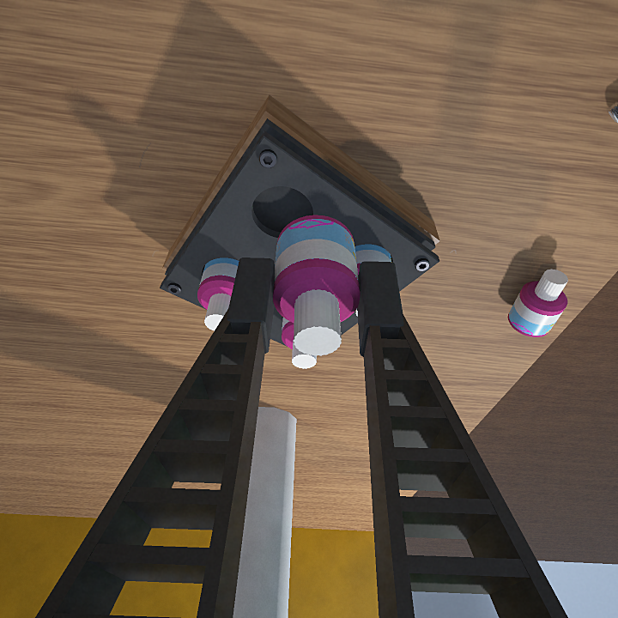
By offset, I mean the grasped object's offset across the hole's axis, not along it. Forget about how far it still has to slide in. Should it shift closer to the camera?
No

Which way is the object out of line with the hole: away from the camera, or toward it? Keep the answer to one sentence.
It is out of line toward the camera.

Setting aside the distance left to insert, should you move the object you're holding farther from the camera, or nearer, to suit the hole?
Farther

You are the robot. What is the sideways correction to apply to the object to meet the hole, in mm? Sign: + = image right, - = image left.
-11.9 mm

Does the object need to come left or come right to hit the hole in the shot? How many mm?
Left, 11.9 mm

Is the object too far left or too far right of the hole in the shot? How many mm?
Right, 11.9 mm
